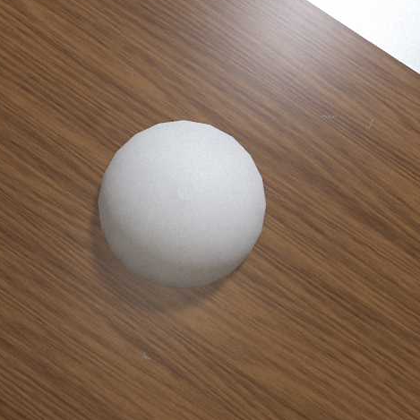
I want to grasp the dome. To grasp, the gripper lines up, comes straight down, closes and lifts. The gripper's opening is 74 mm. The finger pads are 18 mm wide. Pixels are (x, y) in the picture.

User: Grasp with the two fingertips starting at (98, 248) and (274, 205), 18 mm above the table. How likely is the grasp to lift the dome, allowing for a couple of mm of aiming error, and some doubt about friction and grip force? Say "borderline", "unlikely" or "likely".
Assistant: borderline
